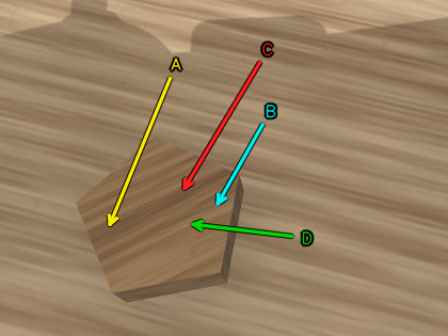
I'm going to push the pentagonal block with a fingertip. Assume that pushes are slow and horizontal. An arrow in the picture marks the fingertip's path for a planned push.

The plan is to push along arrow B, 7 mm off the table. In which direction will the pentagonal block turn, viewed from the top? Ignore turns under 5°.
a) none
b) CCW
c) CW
c
